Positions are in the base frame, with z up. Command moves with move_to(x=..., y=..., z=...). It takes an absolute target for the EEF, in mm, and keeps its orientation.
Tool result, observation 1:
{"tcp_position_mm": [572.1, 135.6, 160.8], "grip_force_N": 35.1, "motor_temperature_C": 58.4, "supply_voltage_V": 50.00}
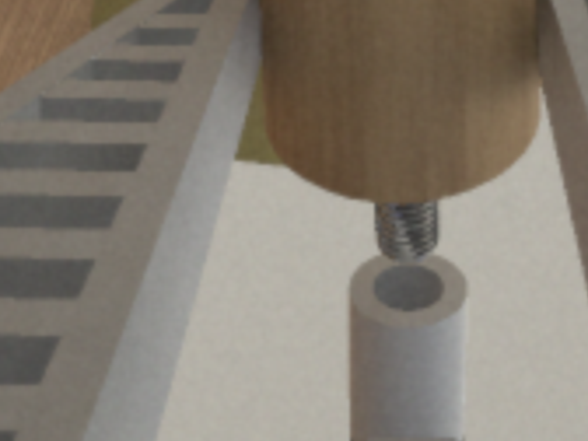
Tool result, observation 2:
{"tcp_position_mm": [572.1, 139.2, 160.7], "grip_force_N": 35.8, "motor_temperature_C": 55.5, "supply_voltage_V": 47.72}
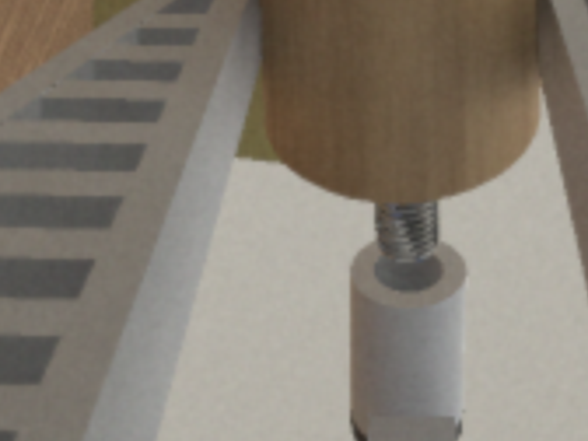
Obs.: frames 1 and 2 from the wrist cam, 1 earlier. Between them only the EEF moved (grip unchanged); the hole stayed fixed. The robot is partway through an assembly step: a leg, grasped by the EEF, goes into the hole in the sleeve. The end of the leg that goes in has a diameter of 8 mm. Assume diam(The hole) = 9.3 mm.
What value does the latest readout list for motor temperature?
55.5 C
